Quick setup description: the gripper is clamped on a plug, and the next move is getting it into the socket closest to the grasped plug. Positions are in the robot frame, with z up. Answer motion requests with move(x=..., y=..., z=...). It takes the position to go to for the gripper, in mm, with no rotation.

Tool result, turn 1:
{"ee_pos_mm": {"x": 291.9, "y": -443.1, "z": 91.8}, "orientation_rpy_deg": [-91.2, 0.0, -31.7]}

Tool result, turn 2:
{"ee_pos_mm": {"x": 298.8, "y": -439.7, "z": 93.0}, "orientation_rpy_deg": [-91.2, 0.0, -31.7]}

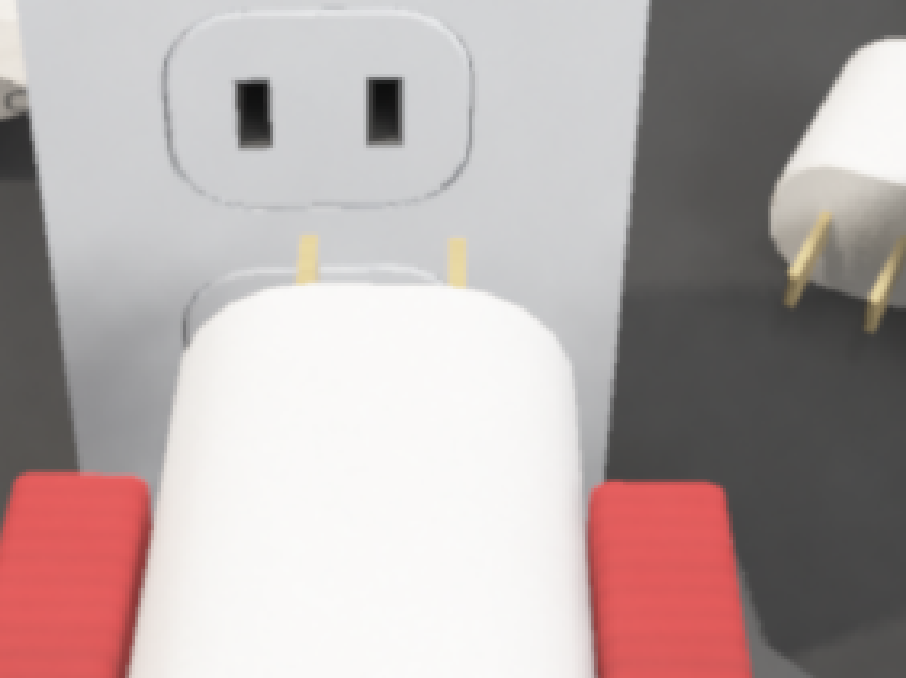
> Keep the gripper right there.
move(x=298.8, y=-439.7, z=93.0)
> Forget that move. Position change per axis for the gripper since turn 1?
{"x": 6.9, "y": 3.4, "z": 1.2}
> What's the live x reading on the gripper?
298.8 mm
